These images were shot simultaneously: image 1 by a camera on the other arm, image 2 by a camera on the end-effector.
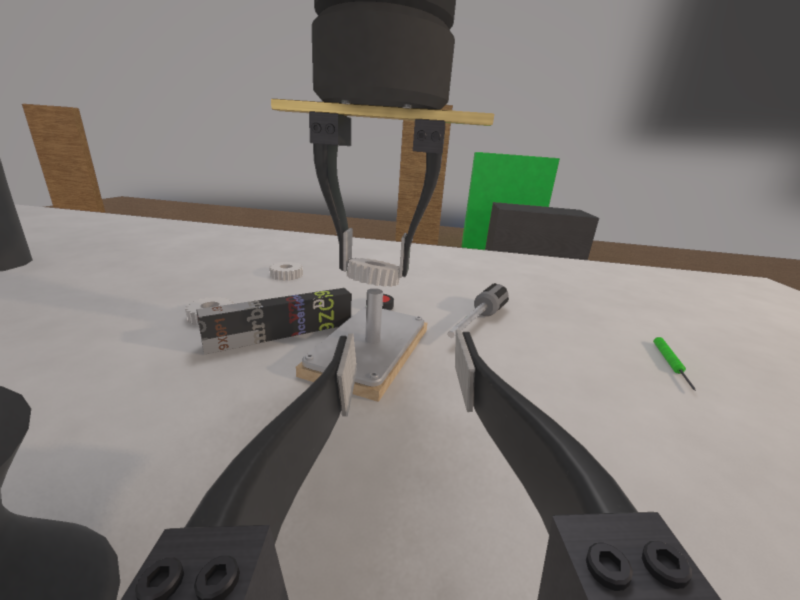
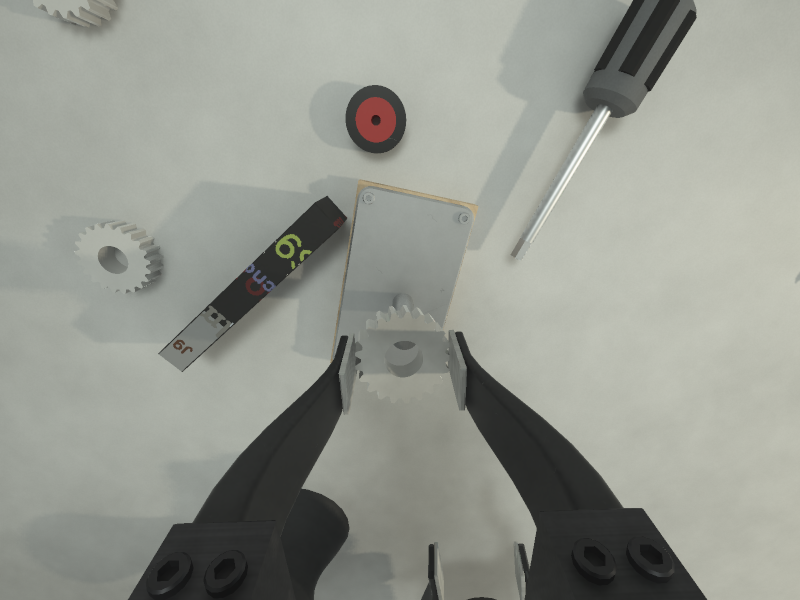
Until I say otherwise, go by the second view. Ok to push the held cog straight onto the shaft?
Not yet. Tilt the held cog's back end 6° to the left and 9° away from the viewer, pivoting on its leading end. Move the held cog 2 mm to the right. Then guide it straight on.
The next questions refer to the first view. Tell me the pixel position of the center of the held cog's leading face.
(372, 279)
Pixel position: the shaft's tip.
(374, 291)
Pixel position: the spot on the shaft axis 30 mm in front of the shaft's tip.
(376, 250)
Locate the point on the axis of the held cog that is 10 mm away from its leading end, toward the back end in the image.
(375, 265)
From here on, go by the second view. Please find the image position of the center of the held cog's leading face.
(400, 348)
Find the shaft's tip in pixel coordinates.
(404, 338)
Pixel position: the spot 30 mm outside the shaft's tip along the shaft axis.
(406, 379)
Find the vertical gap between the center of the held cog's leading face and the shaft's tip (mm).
9 mm
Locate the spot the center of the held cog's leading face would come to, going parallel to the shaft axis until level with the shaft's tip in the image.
(400, 338)
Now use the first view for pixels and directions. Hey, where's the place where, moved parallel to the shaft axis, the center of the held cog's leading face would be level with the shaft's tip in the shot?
(372, 290)
